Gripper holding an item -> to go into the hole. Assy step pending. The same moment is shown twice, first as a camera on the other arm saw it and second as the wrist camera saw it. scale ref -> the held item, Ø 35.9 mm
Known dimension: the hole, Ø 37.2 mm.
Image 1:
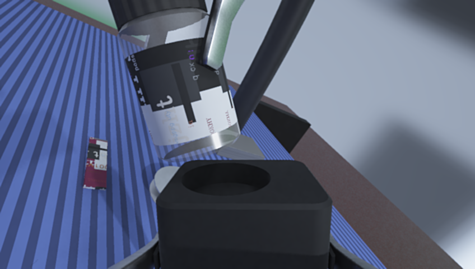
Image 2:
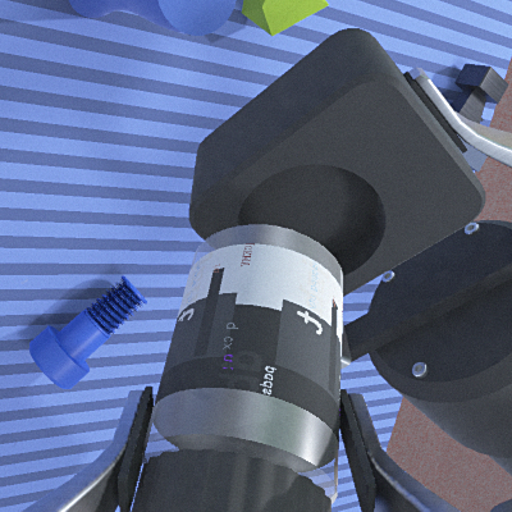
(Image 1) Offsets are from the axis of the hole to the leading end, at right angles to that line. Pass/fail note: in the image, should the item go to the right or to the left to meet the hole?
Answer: To the right
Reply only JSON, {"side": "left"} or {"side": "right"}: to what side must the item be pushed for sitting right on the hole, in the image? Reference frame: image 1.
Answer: {"side": "right"}
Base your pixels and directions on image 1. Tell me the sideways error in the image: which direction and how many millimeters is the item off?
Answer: Left, 10.4 mm
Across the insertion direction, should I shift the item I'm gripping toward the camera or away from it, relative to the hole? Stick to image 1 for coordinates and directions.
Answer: I should shift it toward the camera.
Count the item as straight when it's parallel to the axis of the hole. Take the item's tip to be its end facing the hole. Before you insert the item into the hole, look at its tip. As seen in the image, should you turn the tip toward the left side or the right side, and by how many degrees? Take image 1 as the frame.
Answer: The left side, 14 degrees
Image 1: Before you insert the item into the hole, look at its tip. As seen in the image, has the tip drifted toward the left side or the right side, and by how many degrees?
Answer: The right side, 14 degrees
